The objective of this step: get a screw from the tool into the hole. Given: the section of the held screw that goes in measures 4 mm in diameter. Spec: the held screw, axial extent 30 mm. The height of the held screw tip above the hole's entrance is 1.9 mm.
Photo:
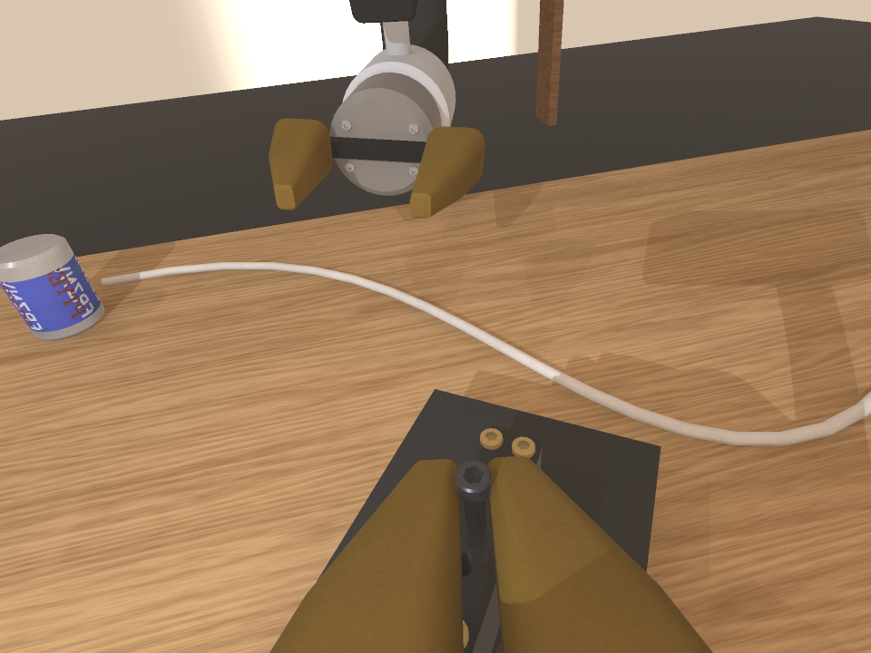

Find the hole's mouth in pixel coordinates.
x=461, y=564

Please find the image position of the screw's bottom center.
x=477, y=556

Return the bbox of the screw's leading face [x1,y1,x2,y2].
[468, 546, 486, 565]

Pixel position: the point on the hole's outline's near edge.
x=461, y=577

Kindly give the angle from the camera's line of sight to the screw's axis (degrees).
24°

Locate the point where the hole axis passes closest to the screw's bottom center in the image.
x=460, y=560

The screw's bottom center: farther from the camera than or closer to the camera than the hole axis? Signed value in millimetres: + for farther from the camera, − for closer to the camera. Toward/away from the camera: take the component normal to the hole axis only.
0.6

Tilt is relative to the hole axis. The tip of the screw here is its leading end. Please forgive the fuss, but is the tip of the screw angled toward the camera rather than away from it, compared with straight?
No

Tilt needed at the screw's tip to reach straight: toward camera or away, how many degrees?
Toward, 5°
